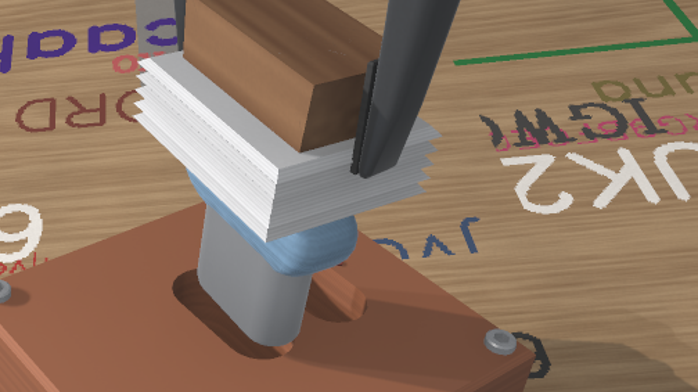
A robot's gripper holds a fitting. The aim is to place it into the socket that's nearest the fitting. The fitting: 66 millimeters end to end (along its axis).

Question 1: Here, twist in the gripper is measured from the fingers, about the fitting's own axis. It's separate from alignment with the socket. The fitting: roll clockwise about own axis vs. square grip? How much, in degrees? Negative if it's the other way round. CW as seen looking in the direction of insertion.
5.1
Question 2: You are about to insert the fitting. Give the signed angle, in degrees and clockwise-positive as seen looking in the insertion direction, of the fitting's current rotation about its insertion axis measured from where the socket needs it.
+5.2°
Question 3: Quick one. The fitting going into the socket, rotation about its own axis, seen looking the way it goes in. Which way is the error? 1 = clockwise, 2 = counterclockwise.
1
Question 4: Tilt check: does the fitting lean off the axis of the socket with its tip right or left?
left
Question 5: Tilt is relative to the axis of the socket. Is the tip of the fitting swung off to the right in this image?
No.
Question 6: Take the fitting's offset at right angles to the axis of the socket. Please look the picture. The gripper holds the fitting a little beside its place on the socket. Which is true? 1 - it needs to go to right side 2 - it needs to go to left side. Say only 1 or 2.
2
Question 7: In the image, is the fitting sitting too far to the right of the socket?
Yes
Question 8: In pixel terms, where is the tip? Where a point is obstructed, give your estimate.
(246, 304)
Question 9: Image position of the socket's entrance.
(231, 311)
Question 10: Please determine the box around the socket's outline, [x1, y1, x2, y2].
[173, 268, 294, 359]
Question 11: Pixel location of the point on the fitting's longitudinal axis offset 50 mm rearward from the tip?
(283, 100)
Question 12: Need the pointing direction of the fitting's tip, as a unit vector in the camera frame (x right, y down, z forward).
[-0.06, 0.80, 0.59]
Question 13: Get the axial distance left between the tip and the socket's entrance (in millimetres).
3 mm
